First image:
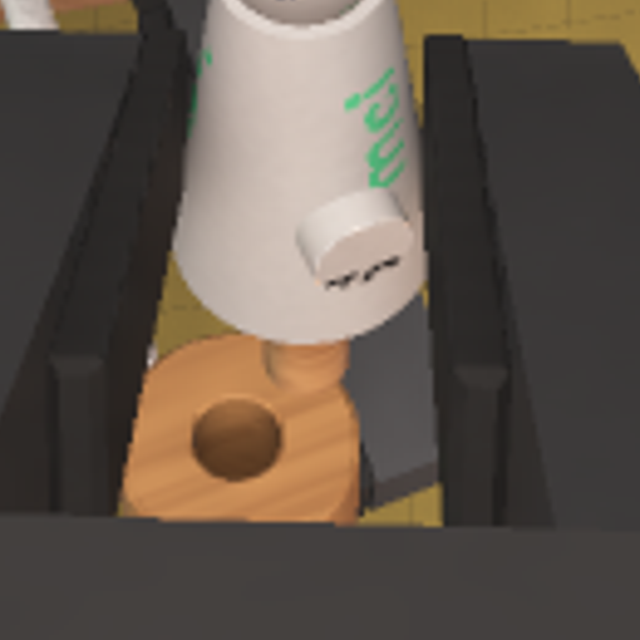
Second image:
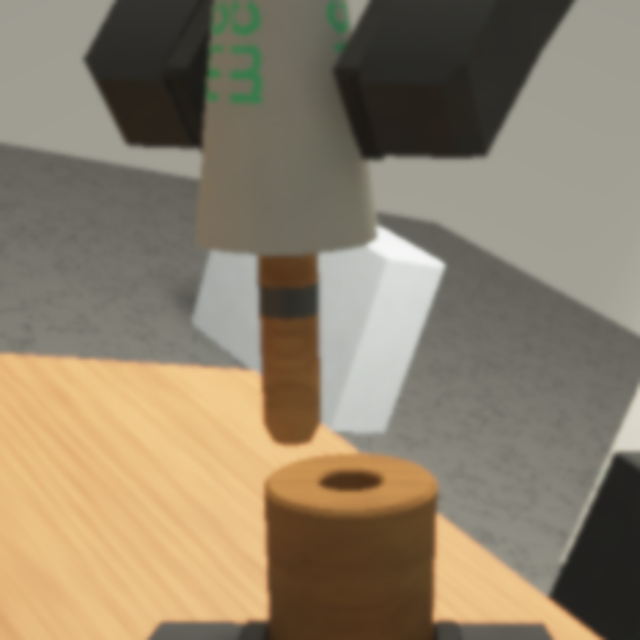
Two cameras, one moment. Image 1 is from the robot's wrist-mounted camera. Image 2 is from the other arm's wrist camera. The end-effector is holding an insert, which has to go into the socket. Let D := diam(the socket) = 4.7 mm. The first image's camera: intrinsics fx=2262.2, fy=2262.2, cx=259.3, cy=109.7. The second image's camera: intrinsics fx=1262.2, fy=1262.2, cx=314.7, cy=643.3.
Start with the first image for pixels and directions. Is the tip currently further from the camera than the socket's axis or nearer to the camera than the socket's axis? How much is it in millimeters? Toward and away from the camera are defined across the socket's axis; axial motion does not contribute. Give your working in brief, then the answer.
The first image: tip at [305, 371], socket at [236, 436]
The second image: tip at [292, 439], socket at [350, 479]
Let g be the gap along the axis, d the offset away from the first image's camera, and s the offset to the right in the first image
s ≈ 3.7 mm
In the first image it looks 3.1 mm out along the axis: 0.45 g + 0.89 d - 0.03 s = 3.1
In the second image it looks 2.9 mm out along the axis: 0.94 g - 0.31 d + 0.13 s = 2.9
Solving: g = 3.2 mm, d = 2.0 mm
=> 2.0 mm further
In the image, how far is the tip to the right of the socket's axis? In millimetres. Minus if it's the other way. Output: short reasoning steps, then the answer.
Tip at [305, 371], socket at [236, 436]
Gap along the axis ≈ 3.2 mm
Pushed straight in, it lands at [305, 400]
Its miss has a component of 70.1 px to the right
Scale that way ≈ 19.07 px/mm
Offset = 70.1 / 19.07 = 3.7 mm
=> 3.7
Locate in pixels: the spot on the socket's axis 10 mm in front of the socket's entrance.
[230, 343]
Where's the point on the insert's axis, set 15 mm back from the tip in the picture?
[304, 216]
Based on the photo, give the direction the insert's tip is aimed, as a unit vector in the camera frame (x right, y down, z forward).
[0.02, 0.57, 0.82]
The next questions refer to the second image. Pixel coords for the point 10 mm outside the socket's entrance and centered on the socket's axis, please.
[349, 344]
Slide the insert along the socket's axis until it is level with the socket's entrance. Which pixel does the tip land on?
[293, 482]
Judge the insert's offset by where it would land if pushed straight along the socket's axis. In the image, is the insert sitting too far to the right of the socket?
No
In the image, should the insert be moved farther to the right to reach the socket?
Yes
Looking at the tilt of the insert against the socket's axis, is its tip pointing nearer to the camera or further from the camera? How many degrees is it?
0 deg
